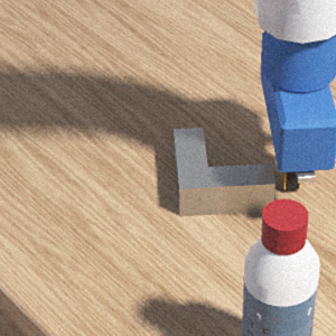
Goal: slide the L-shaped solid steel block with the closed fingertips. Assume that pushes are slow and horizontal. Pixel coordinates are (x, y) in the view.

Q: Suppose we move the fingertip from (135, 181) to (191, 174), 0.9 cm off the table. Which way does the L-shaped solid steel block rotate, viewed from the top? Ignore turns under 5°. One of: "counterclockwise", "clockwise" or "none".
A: clockwise
